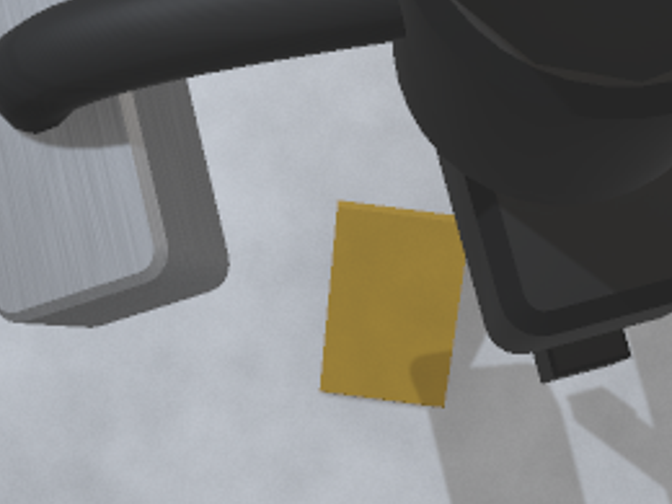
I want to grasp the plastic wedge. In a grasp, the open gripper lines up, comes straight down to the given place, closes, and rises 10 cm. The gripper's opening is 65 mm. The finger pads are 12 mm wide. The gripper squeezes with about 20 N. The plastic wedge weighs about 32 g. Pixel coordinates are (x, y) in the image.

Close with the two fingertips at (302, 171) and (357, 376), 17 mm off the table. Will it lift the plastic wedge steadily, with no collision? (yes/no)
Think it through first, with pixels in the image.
Way in: clear.
The fingers overlap it by 10 mm from their tips.
They meet a corner or a slope.
That's too steep for friction to hold.
Answer: no
